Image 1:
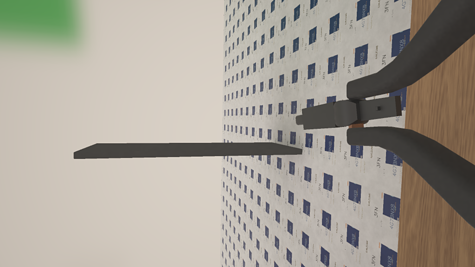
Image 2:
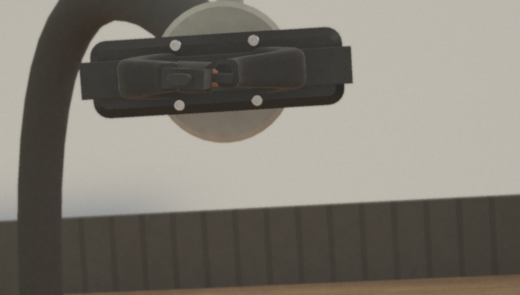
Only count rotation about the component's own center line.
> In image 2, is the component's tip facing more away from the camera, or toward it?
toward
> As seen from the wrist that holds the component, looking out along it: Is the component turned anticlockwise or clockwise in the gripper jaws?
anticlockwise
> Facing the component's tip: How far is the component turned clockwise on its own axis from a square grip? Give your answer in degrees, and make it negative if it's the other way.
6
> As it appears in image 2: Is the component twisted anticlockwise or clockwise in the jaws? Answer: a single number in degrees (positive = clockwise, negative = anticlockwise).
6
